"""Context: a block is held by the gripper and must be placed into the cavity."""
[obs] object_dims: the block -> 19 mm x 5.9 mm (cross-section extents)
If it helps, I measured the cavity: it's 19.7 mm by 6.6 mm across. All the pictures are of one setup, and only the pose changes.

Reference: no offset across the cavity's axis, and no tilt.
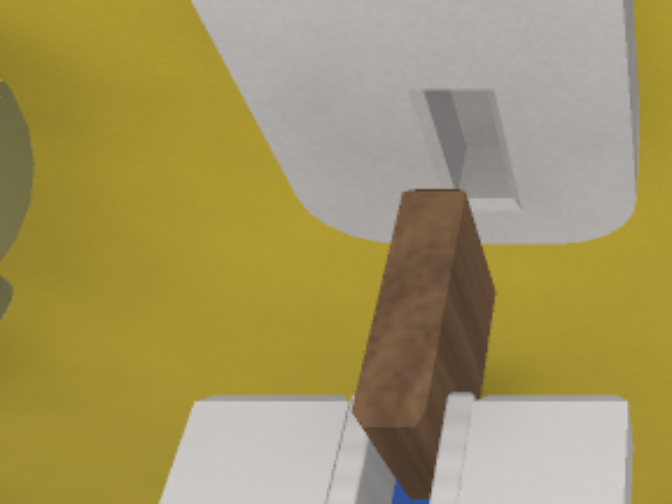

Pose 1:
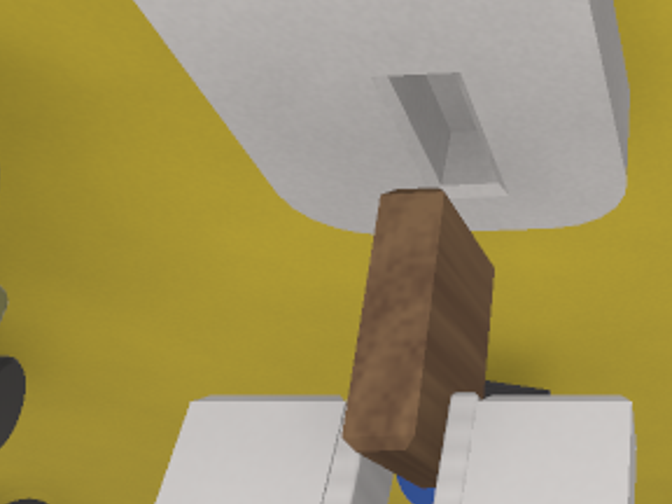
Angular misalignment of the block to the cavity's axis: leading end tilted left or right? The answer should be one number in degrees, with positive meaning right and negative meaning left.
-3
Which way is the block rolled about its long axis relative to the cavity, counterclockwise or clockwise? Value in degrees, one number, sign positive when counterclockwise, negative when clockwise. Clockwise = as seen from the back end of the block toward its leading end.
0
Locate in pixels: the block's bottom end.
(443, 225)
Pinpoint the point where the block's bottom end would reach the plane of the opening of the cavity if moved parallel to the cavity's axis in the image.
(456, 151)

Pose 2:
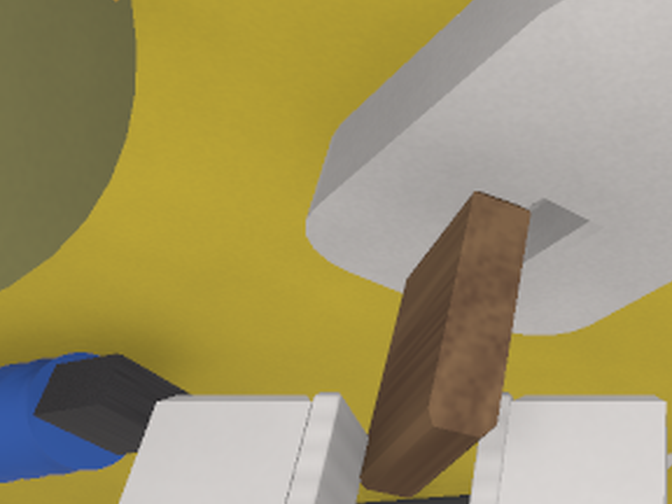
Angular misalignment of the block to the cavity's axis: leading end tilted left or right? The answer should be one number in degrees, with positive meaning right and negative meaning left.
1
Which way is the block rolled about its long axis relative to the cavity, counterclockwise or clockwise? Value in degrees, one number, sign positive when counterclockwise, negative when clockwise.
12
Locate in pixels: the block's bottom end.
(467, 239)
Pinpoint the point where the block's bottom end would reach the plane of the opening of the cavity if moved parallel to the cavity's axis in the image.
(477, 184)

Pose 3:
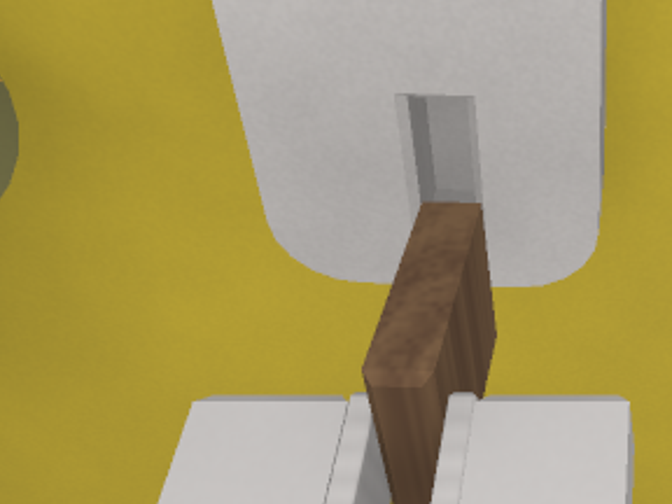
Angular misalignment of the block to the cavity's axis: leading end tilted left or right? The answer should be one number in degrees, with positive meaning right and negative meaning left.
1
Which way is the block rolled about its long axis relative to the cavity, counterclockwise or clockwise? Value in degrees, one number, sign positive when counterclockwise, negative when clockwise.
2
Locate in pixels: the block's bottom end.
(463, 266)
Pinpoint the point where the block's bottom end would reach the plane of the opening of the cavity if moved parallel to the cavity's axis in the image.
(481, 190)
